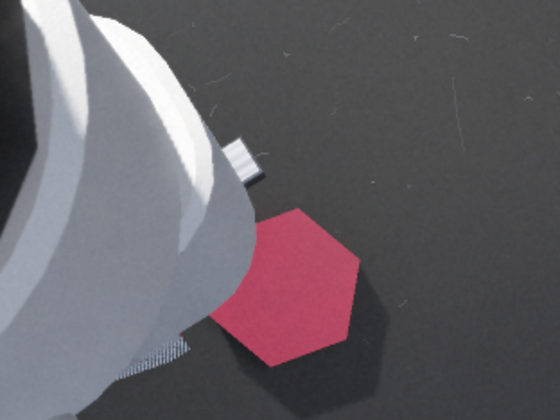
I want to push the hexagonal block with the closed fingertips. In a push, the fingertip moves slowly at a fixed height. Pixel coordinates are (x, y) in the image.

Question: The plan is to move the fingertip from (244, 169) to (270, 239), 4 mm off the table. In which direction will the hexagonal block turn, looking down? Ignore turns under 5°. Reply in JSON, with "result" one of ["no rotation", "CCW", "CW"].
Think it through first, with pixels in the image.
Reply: In the image, it goes mostly down.
The center of mass is at (284, 286).
The push's line passes through the center of mass.
Pushing down, through the center of mass, slides it with almost no turn.
Answer: {"result": "no rotation"}
